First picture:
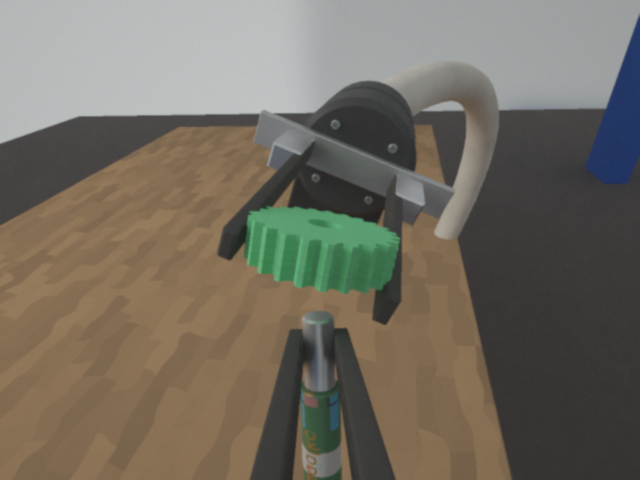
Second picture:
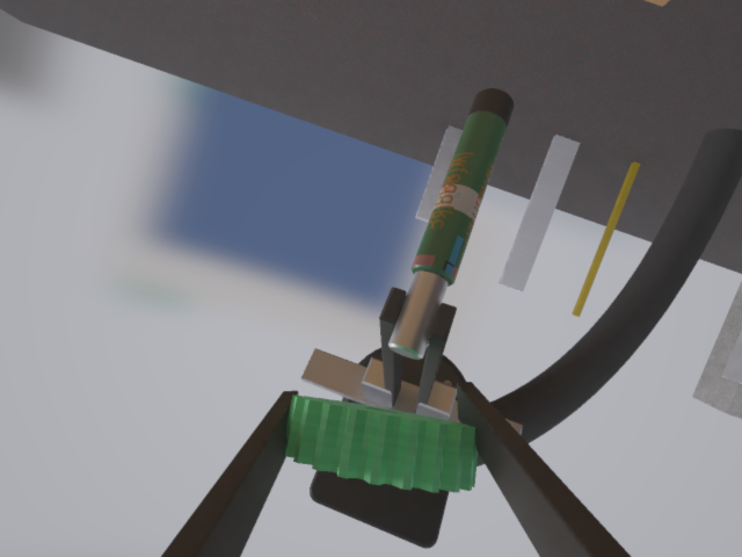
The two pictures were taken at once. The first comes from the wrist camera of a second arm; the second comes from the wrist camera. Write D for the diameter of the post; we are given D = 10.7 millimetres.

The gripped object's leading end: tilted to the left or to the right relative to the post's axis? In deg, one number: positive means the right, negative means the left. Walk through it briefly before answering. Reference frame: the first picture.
Leading end at x=317, y=262
10 mm back along its center line: x=322, y=234
If it were straight, that would be at x=317, y=233
The difference has a component of 5.8 px to the right
At about 3.02 px/mm, that's 5.8 / 3.02 = 1.9 mm
Its back end leans asin(1.9 / 10) = 11° that way, so its leading end points to the left
Answer: -11

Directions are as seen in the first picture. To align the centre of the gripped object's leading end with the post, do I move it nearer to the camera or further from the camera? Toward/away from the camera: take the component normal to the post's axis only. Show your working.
The first picture: leading end at x=317, y=262, post at x=317, y=315
The second picture: leading end at x=384, y=410, post at x=404, y=353
Let g be the gap along the axis, d the offset away from the first picture's camera, and s the offset to the right in the first picture
s ≈ 0.5 mm
In the first picture it looks 17.5 mm out along the axis: 0.93 g + 0.37 d = 17.5
In the second picture it looks 16.0 mm out along the axis: 0.98 g - 0.18 d - 0.02 s = 16.0
Solving: g = 17.1 mm, d = 4.3 mm
Answer: nearer

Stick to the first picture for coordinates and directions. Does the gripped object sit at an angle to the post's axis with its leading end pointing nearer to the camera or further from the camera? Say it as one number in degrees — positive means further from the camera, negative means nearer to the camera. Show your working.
Leading end at x=317, y=262
10 mm back along its center line: x=322, y=234
If it were straight, that would be at x=317, y=233
The difference has a component of 0.4 px nearer to the camera
At about 0.46 px/mm, that's 0.4 / 0.46 = 0.9 mm
Its back end leans asin(0.9 / 10) = 5° that way, so its leading end points further from the camera
Answer: 5
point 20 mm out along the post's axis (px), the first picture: x=316, y=257
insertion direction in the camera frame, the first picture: [0.03, 0.99, 0.17]
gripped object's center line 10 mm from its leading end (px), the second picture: x=378, y=450
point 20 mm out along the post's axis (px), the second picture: x=380, y=421
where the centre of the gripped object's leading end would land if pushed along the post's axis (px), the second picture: x=406, y=350
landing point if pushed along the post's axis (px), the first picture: x=319, y=311

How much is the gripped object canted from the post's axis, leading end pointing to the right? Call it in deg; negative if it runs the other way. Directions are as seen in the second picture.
-12

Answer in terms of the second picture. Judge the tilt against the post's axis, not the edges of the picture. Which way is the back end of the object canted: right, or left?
It's canted right.
